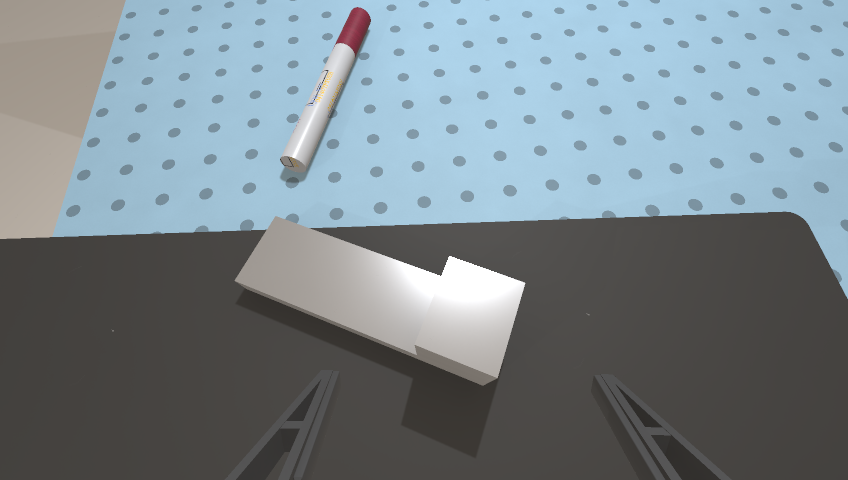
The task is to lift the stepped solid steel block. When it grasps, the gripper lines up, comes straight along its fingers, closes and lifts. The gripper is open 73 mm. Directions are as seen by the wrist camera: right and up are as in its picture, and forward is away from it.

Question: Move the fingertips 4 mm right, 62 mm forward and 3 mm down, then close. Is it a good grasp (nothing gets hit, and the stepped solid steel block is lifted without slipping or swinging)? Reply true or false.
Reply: false

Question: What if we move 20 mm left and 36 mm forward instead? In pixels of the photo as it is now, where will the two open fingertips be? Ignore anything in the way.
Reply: (310, 344) and (498, 347)
